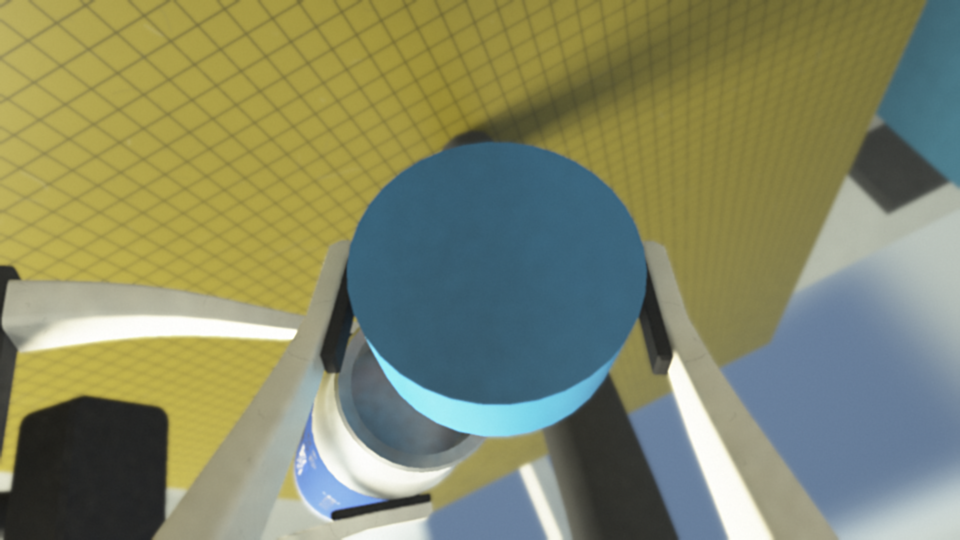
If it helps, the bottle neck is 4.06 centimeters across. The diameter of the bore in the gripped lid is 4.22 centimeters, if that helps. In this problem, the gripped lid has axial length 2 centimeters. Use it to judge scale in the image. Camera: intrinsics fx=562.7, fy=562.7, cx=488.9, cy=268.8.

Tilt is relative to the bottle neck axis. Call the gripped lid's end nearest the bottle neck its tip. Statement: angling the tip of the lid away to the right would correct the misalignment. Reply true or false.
false
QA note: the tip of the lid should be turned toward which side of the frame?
Left
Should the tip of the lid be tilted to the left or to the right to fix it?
The tip should be tilted to the left.
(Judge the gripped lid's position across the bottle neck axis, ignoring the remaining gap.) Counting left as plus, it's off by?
-4 mm
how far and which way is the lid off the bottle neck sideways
4 mm right
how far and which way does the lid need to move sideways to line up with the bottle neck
4 mm left
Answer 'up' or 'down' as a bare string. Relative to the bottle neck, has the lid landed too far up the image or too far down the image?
up
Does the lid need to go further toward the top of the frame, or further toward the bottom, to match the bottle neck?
Further toward the bottom
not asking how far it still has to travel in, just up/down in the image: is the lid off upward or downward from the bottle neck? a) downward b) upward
b
